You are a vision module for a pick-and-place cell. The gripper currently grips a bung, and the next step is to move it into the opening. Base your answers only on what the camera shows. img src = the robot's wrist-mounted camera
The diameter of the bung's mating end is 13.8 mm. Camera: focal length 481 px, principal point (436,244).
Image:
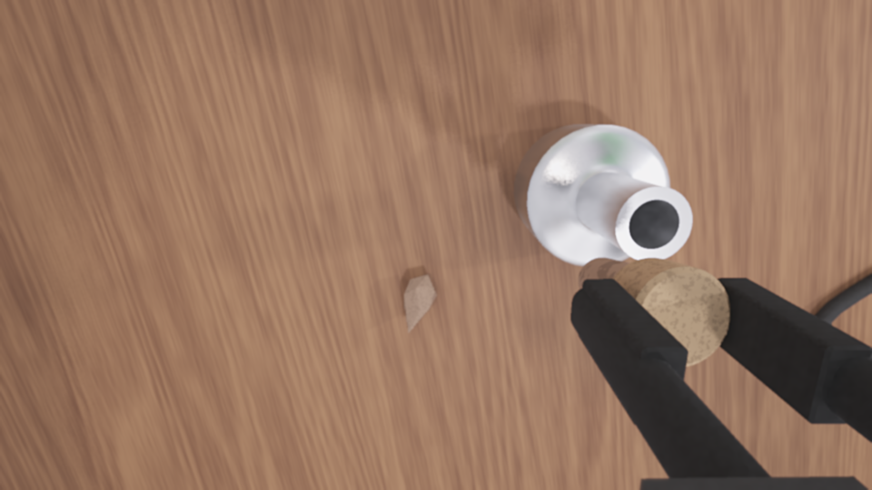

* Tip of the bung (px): (600,279)
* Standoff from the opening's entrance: 10.9 mm
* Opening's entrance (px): (654,224)
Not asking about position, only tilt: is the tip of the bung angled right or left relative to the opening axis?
Left
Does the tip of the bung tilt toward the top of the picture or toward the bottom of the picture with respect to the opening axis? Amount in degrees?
Down, 8 degrees
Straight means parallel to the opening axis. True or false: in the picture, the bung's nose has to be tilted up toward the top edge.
True
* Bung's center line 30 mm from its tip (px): (662,309)
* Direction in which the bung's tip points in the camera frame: [-0.07, -0.12, 0.99]
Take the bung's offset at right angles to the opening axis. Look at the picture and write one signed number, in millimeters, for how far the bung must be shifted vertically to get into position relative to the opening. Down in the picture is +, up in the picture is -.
-12.2 mm
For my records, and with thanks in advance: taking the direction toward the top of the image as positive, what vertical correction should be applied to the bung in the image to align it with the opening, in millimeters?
+12.2 mm
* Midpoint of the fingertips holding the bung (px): (661,307)
